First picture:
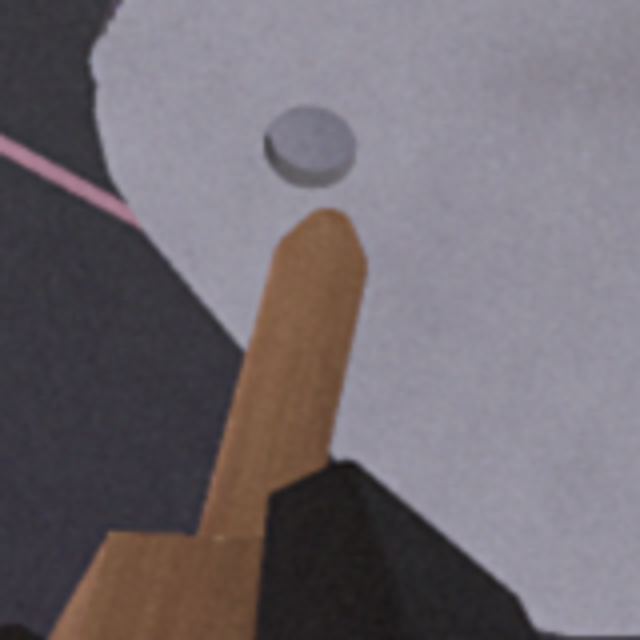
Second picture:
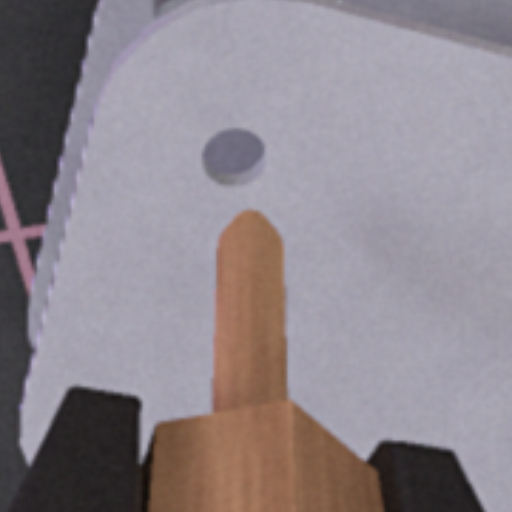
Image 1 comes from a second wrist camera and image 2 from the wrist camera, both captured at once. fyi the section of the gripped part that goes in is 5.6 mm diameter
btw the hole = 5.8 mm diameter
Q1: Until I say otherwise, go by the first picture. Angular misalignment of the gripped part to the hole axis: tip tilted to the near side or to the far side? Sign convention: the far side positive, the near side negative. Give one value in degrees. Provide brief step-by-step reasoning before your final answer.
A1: Tip at [329, 228]
30 mm back along its center line: [236, 611]
If it were straight, that would be at [261, 588]
The difference has a component of 28.8 px to the far side
At about 14.37 px/mm, that's 28.8 / 14.37 = 2.0 mm
Its back end leans asin(2.0 / 30) = 4° that way, so its tip points to the near side
Answer: -4
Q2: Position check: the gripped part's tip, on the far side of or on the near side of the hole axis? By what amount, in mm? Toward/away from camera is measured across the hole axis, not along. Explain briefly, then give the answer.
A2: The first picture: tip at [329, 228], hole at [310, 148]
The second picture: tip at [250, 224], hole at [234, 158]
Let g be the gap along the axis, d the offset away from the first picture's camera, and s the offset to the right in the first picture
s ≈ 2.0 mm
In the first picture it looks 4.2 mm out along the axis: 0.54 g + 0.84 d - 0.01 s = 4.2
In the second picture it looks 0.6 mm across the axis (right is positive): -0.92 d + 0.39 s = 0.6
Solving: g = 7.5 mm, d = 0.2 mm
Answer: 0.2 mm to the far side
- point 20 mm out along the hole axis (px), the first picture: [267, 350]
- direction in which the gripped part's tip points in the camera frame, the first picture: [0.19, -0.77, 0.61]
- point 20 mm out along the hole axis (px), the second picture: [251, 294]
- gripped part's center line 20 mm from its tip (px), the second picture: [250, 377]
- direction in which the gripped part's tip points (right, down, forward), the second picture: [0.01, -0.72, 0.70]
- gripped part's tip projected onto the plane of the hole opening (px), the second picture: [244, 176]
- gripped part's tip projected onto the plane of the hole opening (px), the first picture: [342, 156]
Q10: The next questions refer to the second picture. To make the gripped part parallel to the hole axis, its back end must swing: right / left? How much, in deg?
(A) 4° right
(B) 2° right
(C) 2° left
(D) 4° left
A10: A
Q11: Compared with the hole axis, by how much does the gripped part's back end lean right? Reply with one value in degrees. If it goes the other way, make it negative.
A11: -4
